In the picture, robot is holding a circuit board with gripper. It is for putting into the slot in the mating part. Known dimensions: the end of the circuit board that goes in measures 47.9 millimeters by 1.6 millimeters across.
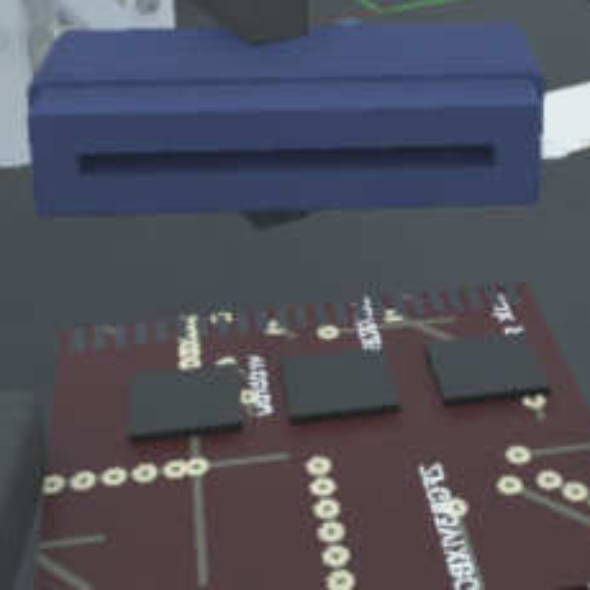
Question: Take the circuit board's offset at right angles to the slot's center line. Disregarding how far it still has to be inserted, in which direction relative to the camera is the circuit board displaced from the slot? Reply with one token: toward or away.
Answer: away
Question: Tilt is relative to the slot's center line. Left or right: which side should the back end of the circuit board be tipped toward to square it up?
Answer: Left
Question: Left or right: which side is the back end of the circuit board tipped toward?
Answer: Right
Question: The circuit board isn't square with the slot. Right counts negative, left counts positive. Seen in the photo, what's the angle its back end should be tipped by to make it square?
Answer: 8°
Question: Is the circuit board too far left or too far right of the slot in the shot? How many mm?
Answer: Right, 2 mm
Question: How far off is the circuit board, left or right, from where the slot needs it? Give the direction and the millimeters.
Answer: 2 mm right
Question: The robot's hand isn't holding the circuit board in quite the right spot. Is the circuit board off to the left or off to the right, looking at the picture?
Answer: It's off to the right.
